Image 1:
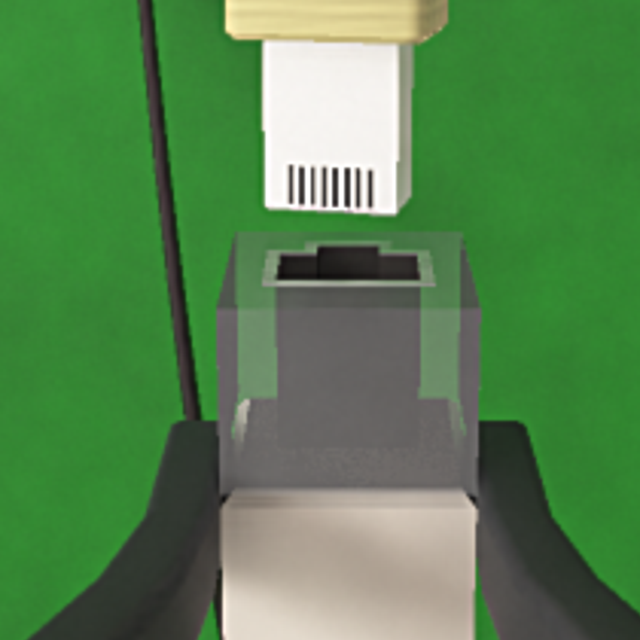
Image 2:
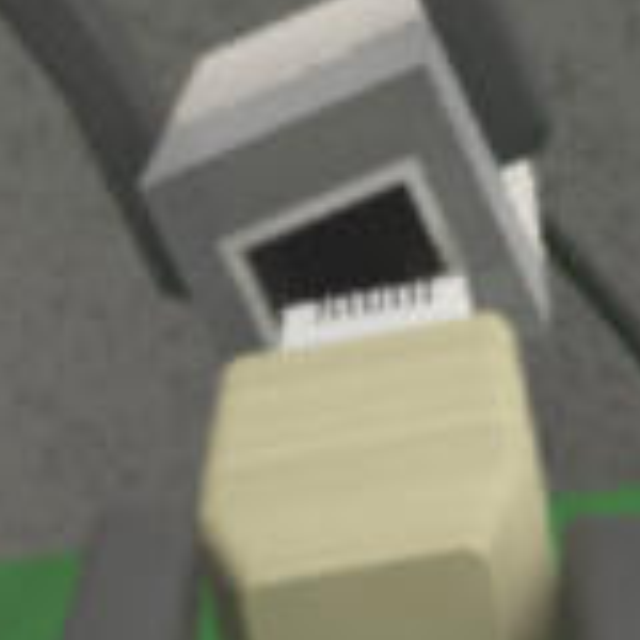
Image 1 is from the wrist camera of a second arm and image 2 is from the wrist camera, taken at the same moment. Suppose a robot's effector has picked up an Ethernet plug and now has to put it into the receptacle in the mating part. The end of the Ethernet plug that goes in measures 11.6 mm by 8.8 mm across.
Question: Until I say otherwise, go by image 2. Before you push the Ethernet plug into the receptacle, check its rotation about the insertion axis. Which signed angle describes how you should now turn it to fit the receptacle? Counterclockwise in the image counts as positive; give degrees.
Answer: +13.3°

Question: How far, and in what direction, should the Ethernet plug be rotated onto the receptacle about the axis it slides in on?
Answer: 13.3 degrees counterclockwise

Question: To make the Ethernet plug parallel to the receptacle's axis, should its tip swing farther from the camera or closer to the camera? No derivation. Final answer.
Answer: Farther

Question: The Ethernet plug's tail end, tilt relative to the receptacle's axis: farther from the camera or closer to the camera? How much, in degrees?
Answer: 2.5° farther

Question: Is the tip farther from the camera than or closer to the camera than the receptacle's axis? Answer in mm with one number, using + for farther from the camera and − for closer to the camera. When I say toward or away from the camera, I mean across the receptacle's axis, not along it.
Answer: +3.7

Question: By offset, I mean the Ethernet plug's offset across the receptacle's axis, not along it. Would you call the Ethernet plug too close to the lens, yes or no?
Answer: No
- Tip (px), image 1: (339, 203)
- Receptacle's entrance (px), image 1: (348, 267)
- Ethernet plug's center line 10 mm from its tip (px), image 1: (339, 91)
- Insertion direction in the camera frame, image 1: [0.00, 0.97, 0.23]
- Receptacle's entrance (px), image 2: (344, 261)
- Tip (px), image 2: (384, 339)
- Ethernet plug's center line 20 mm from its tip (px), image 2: (382, 463)
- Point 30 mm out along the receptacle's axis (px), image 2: (322, 416)
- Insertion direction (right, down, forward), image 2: [0.04, -0.18, 0.98]
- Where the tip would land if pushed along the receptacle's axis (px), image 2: (385, 319)
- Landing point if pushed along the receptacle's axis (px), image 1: (339, 249)

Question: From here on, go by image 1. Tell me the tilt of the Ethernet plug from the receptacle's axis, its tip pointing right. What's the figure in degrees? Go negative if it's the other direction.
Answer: 0.0

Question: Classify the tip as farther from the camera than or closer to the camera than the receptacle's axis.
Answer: Farther
